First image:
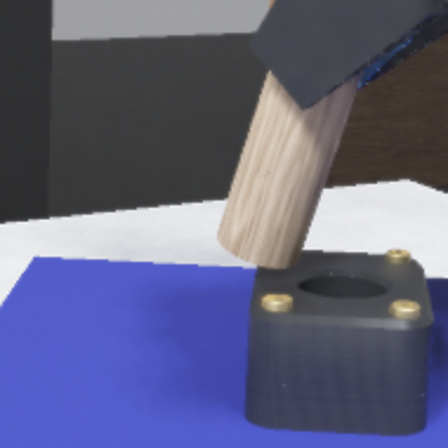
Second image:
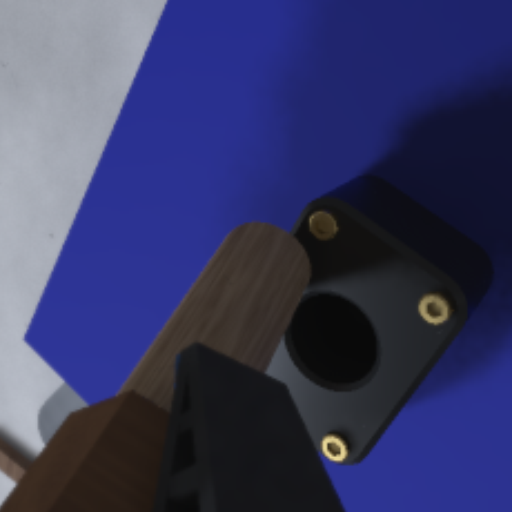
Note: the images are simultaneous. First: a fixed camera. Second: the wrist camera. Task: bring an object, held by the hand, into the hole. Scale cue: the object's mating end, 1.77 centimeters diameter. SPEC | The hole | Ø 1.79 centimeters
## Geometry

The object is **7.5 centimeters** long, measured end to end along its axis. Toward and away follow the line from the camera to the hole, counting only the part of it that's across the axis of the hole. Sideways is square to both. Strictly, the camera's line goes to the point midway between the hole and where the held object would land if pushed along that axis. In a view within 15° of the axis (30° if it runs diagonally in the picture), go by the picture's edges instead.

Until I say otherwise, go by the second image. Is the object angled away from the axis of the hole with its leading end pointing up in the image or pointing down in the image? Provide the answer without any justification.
up
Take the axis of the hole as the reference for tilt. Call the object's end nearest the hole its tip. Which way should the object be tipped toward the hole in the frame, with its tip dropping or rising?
dropping
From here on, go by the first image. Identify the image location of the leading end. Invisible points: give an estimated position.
(258, 246)
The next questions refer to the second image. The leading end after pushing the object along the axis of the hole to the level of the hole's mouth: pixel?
(276, 255)
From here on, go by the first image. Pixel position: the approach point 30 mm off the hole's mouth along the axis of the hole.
(350, 135)
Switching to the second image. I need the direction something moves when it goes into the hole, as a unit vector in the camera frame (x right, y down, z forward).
[0.52, -0.15, 0.84]
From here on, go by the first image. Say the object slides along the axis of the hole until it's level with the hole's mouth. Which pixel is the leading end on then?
(257, 268)
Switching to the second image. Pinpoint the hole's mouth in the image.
(330, 341)
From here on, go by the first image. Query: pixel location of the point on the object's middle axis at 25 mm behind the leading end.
(294, 136)
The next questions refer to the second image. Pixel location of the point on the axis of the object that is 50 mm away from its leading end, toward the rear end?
(145, 469)
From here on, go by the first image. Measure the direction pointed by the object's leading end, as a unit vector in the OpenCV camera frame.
[-0.30, 0.91, 0.29]
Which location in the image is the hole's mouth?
(342, 283)
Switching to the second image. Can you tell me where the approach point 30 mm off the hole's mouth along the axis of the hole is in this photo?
(254, 415)
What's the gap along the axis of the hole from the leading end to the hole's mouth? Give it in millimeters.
4.6 mm
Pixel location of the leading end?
(265, 262)
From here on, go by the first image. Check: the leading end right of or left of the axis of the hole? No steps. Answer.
left
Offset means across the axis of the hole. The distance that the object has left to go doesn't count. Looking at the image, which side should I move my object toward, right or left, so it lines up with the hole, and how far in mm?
Right, 17.3 mm
